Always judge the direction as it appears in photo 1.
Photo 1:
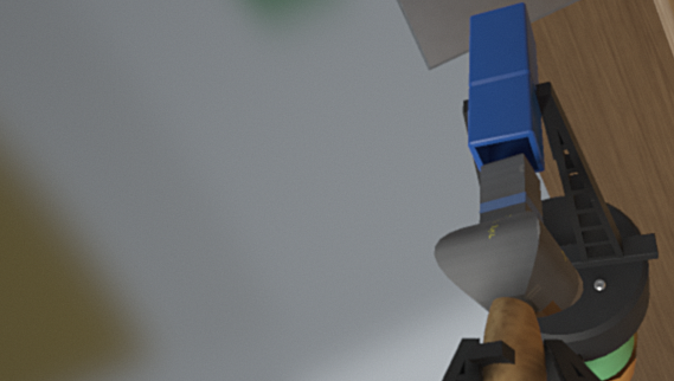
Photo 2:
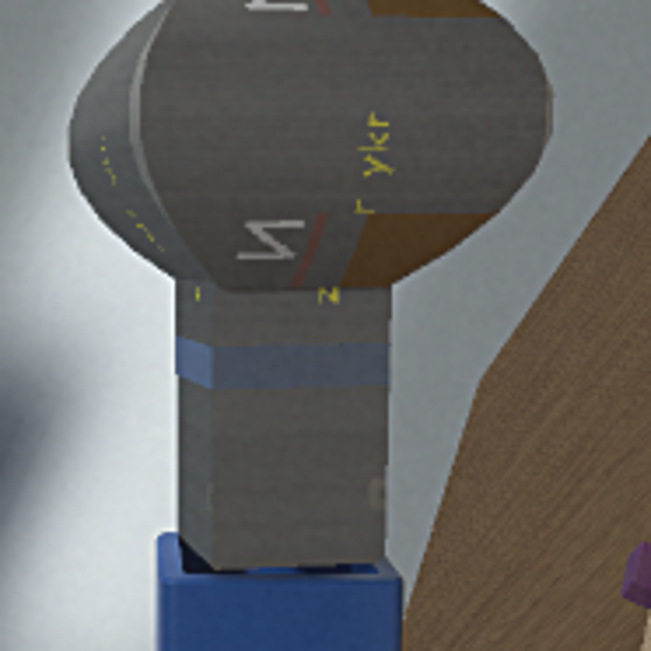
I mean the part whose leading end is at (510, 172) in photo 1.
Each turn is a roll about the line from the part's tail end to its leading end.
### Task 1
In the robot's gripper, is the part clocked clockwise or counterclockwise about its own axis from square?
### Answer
Counterclockwise
